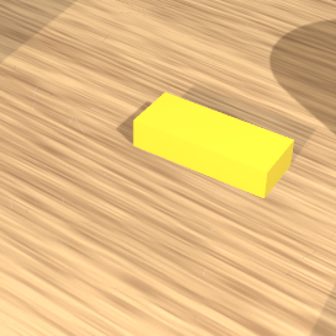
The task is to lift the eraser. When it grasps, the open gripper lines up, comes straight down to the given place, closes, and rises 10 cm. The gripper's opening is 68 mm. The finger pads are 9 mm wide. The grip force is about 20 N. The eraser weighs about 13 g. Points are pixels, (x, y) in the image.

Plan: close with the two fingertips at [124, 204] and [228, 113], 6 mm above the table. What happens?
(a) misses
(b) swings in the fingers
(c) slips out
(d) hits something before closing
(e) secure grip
e
